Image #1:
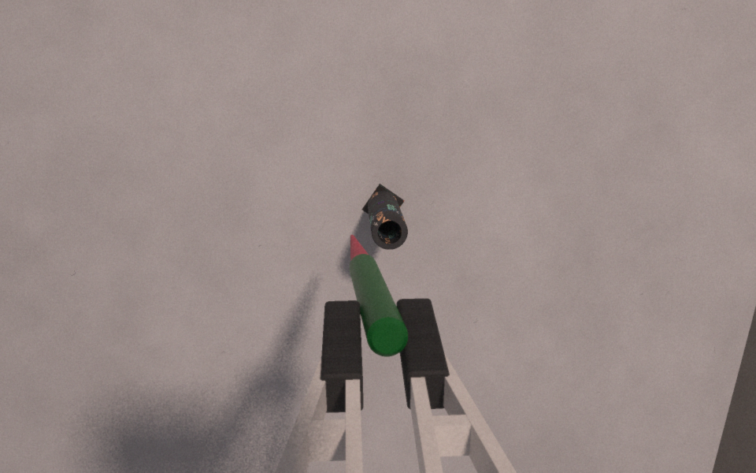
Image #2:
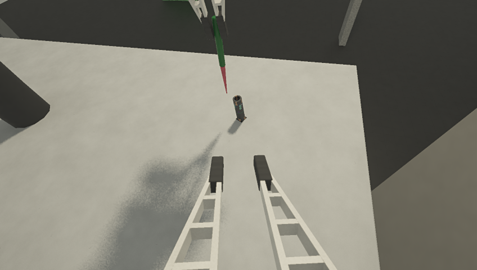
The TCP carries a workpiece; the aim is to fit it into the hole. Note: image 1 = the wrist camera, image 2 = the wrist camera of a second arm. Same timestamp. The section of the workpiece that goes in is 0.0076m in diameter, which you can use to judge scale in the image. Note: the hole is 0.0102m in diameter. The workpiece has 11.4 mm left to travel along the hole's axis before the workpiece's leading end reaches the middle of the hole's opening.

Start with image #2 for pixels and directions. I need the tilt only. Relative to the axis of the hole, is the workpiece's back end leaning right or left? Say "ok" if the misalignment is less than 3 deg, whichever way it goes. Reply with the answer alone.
right

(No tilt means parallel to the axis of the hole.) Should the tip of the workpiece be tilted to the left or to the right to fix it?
The tip should be tilted to the right.

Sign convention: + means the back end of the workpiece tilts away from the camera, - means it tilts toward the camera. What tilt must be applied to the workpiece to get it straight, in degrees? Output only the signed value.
-3

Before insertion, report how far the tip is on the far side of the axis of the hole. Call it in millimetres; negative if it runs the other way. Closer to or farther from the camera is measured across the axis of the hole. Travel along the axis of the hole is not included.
+5.5

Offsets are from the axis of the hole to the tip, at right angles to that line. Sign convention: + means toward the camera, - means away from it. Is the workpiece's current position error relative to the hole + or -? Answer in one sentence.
The error is -.
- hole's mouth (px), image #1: [389, 232]
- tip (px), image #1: [352, 236]
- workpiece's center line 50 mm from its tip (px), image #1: [362, 264]
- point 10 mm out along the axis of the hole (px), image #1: [391, 238]
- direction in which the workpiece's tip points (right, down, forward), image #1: [-0.10, -0.18, 0.98]
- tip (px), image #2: [226, 93]
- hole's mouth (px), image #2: [237, 98]
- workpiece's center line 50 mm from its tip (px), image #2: [222, 67]
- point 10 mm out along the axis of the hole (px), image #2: [236, 94]
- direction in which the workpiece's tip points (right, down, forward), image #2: [0.07, 0.58, 0.81]
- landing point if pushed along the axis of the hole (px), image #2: [227, 98]
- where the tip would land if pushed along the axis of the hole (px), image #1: [351, 229]

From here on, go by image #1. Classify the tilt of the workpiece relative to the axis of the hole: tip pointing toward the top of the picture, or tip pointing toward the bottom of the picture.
down

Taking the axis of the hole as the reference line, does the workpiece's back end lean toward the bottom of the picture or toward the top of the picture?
up
